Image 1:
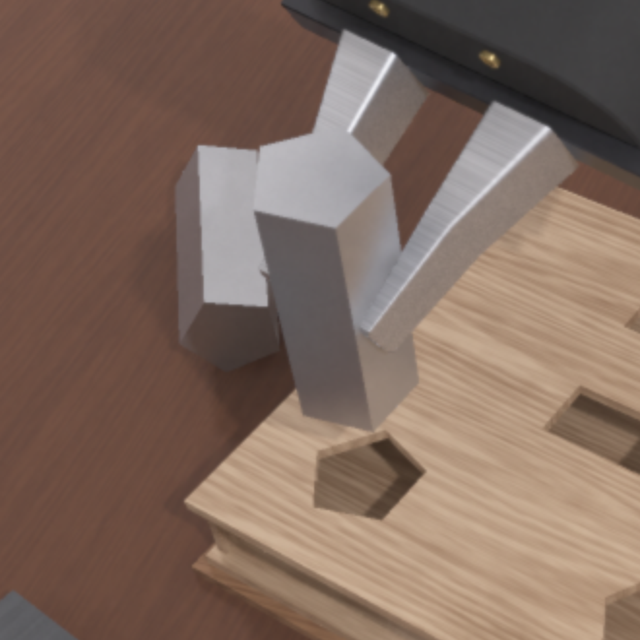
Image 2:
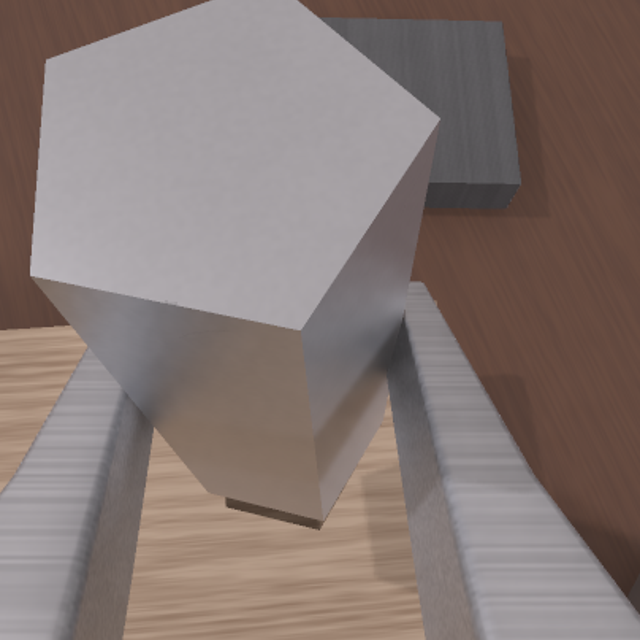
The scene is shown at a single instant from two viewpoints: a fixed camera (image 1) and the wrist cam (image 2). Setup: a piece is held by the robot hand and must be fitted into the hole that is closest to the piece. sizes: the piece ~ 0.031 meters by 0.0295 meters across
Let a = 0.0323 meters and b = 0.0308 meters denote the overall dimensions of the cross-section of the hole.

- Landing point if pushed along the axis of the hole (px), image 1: (376, 471)
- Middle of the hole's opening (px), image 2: (287, 454)
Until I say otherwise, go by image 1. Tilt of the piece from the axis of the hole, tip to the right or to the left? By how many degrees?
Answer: Left, 1°
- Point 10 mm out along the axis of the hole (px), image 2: (289, 444)
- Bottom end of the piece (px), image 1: (356, 384)
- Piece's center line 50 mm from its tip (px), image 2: (252, 296)
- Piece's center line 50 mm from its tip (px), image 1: (331, 253)
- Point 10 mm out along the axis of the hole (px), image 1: (359, 451)
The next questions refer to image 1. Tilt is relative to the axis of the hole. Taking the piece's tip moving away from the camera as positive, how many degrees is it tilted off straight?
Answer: 6°
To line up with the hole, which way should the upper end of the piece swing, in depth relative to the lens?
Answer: Away from the lens
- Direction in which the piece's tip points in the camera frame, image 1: [0.01, 0.56, 0.83]
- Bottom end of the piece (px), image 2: (285, 429)
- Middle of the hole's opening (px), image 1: (364, 475)
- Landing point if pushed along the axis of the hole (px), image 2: (280, 467)
